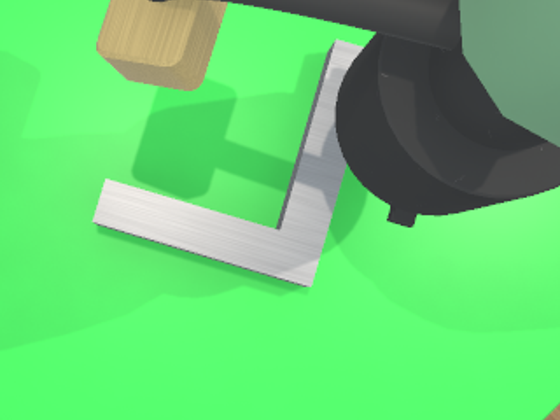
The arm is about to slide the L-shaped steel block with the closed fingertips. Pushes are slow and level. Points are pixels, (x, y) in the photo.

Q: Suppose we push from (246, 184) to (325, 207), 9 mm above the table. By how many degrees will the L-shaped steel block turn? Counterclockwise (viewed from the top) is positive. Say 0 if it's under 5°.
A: 0
